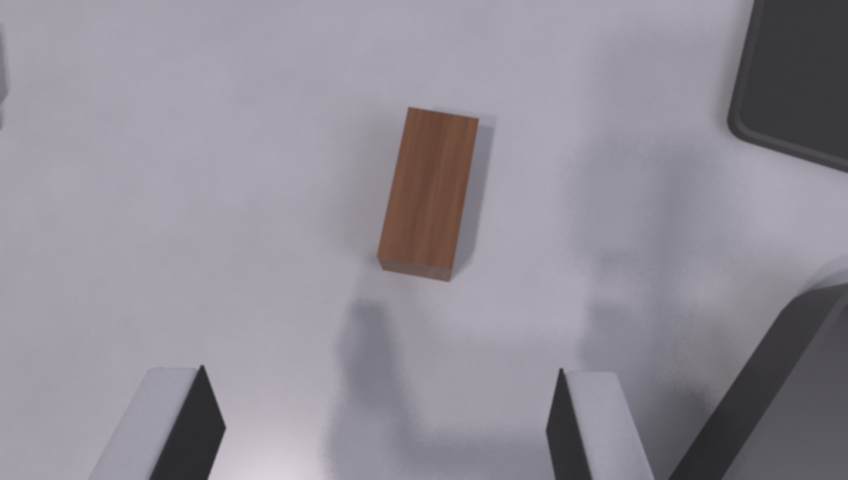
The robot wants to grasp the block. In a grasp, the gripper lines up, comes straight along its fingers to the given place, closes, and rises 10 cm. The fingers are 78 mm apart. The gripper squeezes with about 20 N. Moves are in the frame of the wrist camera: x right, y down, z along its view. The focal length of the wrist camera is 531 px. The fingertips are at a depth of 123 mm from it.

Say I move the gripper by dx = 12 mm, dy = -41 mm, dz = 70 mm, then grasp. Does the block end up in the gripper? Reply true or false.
true

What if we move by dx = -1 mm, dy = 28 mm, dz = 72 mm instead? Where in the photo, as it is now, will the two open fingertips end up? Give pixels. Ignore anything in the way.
(288, 415) and (501, 417)

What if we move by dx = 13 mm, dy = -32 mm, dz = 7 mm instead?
(278, 258) and (595, 261)

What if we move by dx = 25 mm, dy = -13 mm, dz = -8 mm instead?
(315, 347) and (676, 350)

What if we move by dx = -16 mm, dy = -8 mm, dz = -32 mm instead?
(51, 408) and (505, 413)
